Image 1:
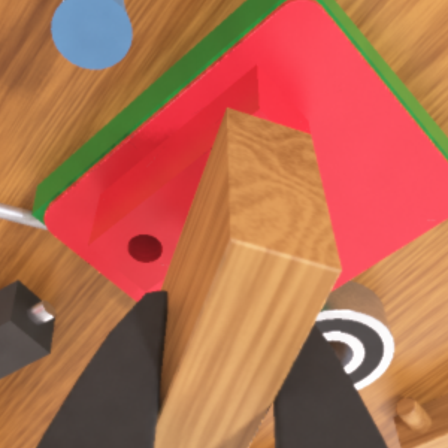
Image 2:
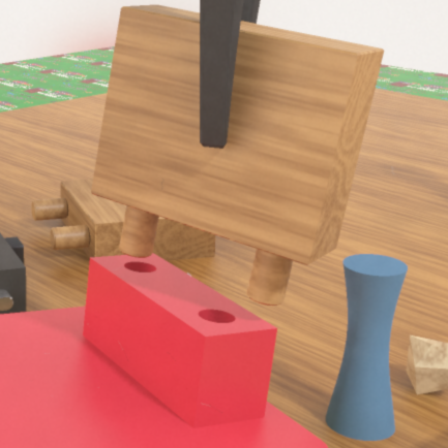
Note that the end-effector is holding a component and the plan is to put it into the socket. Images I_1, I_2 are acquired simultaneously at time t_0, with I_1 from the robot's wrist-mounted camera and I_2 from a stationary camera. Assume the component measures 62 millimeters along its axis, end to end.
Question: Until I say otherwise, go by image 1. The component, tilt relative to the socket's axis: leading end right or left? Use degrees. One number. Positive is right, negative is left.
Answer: -1
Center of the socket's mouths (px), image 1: x=197, y=209
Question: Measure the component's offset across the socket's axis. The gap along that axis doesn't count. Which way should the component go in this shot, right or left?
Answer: It should go left.
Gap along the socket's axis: 7.0 mm
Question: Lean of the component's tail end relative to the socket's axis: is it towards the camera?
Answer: Yes
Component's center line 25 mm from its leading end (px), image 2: x=216, y=179
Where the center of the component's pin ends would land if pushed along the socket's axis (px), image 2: x=194, y=301
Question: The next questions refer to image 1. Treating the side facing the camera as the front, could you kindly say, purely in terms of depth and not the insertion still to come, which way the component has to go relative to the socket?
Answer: Toward the back
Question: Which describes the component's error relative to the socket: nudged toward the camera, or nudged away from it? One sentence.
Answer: It's nudged toward the camera.
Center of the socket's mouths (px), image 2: x=176, y=290
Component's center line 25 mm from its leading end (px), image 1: x=221, y=267
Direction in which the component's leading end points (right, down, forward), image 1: [0.01, -0.59, 0.80]
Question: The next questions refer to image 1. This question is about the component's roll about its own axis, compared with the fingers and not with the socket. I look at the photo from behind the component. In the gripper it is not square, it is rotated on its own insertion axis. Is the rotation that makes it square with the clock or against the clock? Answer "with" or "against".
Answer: against
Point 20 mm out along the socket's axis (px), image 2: x=185, y=216
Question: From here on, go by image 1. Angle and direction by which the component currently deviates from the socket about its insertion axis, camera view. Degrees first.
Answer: 29° counterclockwise
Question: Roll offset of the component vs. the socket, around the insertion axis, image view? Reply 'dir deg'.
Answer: ccw 29
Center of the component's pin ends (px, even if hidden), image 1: x=220, y=206
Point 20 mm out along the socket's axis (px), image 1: x=194, y=259
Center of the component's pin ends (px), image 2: x=197, y=274
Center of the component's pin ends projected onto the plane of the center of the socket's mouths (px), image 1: x=221, y=190
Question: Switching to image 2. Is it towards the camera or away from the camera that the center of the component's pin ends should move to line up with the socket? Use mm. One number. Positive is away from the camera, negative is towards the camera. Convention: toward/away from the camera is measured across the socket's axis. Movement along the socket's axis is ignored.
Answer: 6.3
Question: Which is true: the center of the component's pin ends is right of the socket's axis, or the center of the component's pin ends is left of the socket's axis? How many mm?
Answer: 4.8 mm right
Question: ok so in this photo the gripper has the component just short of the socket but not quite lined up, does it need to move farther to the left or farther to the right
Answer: farther to the left
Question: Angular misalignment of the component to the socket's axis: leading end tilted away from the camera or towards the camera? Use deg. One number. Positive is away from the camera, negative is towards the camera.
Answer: 1
